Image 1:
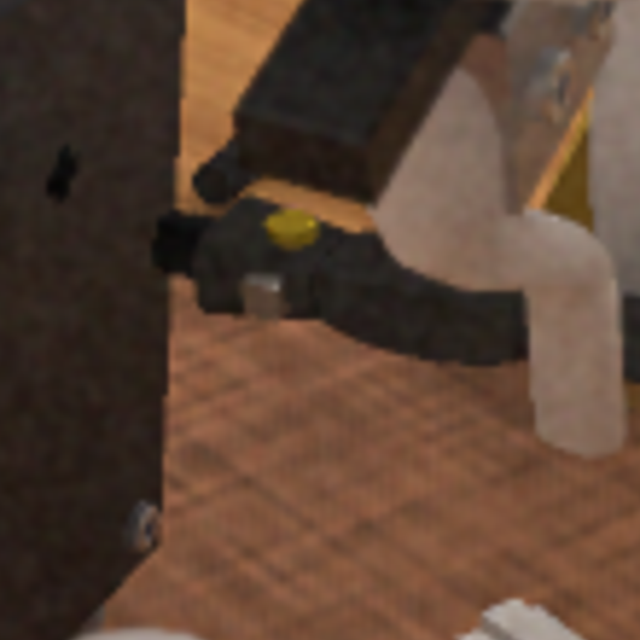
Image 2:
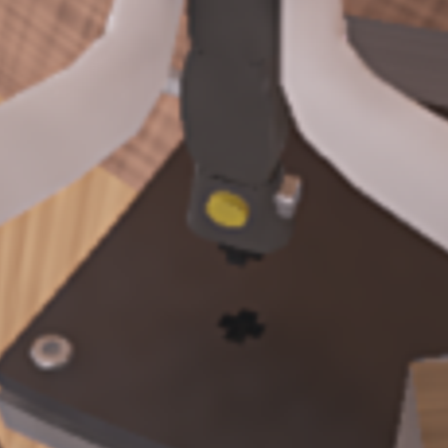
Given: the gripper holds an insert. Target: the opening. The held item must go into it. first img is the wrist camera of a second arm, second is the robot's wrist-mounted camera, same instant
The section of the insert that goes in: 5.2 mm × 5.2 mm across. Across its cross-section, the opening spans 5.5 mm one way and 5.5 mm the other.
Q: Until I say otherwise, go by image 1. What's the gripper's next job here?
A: Swing the insert's rear end 4.5° toward the bottom of the picture and 6.6° away from the viewer, pivoting on its tip. Roll it 4.0° clockwise, as seen from its rear end. Shift the insert 3 mm toward the top of the picture and 3 mm toward the viewer. Then slide it straight in.
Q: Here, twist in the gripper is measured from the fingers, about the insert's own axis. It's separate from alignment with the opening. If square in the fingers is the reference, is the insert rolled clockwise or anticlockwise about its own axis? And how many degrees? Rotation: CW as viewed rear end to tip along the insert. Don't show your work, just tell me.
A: 17.4° clockwise
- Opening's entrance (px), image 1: [63, 173]
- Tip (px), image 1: [165, 240]
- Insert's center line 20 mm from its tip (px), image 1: [371, 283]
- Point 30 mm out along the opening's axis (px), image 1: [377, 267]
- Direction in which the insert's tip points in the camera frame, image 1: [-0.82, -0.09, 0.57]
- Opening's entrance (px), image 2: [241, 326]
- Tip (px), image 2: [243, 249]
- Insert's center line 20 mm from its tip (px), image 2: [238, 142]
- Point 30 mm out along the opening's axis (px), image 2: [233, 149]
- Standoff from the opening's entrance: 10 mm
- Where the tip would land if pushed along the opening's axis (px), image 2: [245, 298]
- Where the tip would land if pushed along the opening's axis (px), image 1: [69, 210]
